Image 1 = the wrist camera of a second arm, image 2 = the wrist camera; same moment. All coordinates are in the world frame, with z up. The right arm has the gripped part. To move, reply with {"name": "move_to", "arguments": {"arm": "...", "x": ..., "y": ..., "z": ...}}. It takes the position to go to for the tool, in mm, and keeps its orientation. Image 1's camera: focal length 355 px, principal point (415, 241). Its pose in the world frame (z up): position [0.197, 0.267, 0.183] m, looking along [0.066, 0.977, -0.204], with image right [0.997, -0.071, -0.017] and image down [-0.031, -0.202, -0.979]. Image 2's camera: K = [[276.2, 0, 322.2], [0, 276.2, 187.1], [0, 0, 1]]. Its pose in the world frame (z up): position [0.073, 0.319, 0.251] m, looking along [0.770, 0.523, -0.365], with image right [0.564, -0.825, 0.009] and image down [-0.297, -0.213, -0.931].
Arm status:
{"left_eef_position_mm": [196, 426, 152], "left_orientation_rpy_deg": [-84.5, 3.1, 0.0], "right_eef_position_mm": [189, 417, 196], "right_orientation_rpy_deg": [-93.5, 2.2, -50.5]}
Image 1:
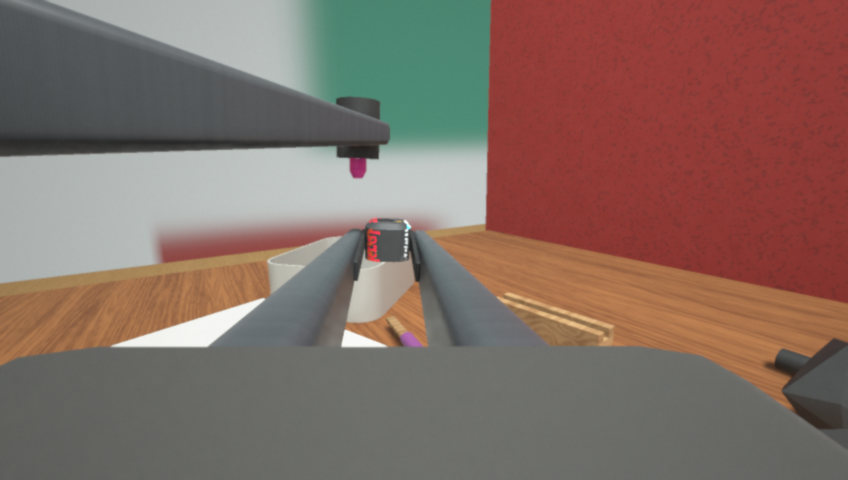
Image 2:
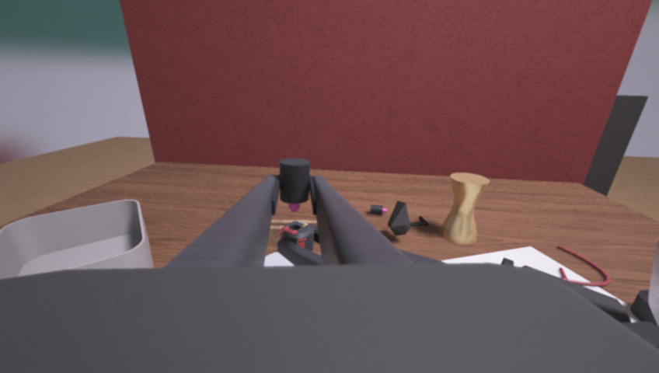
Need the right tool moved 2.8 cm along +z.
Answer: {"name": "move_to", "arguments": {"arm": "right", "x": 189, "y": 417, "z": 224}}
